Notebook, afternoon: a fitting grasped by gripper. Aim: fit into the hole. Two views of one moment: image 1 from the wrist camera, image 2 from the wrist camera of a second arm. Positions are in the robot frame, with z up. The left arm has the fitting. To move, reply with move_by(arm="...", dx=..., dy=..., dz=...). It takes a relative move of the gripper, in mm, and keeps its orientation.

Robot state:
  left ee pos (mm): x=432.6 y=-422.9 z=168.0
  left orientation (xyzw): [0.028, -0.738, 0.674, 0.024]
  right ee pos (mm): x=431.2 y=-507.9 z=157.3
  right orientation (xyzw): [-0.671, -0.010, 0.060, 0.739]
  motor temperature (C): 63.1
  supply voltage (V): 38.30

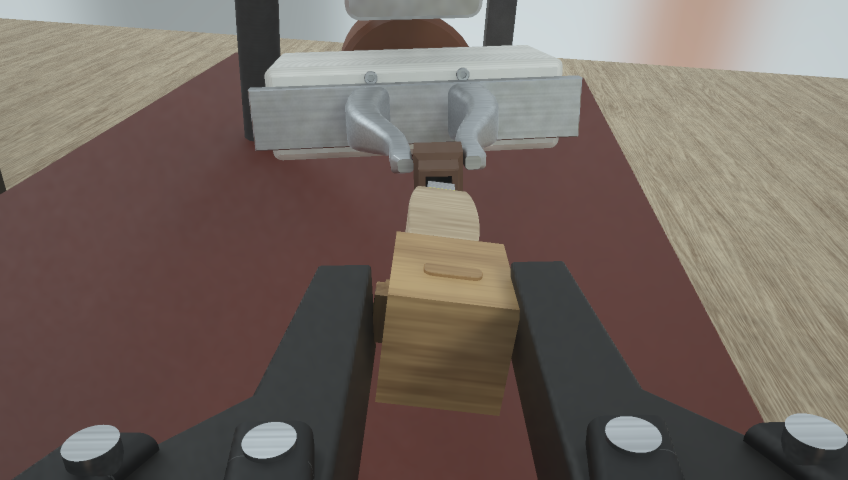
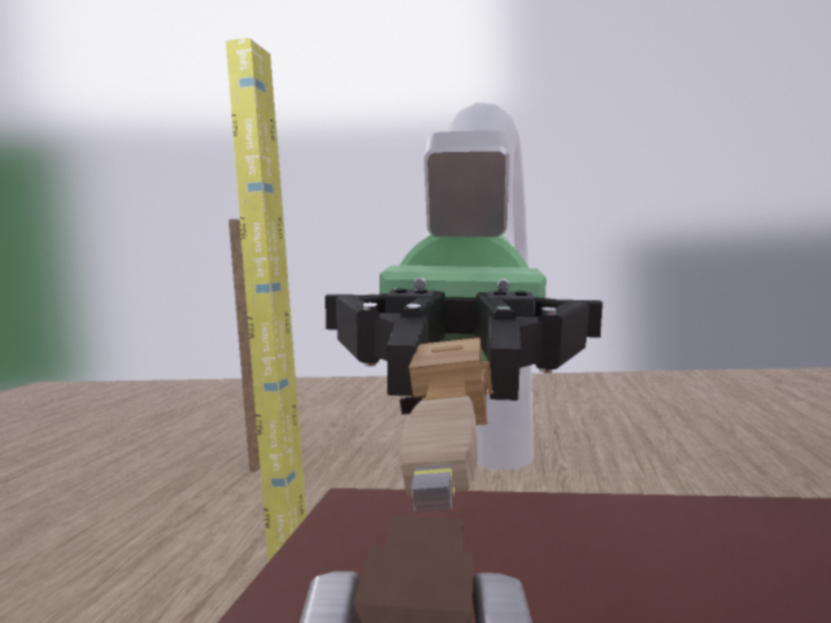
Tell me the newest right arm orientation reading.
[-0.671, -0.010, 0.060, 0.739]
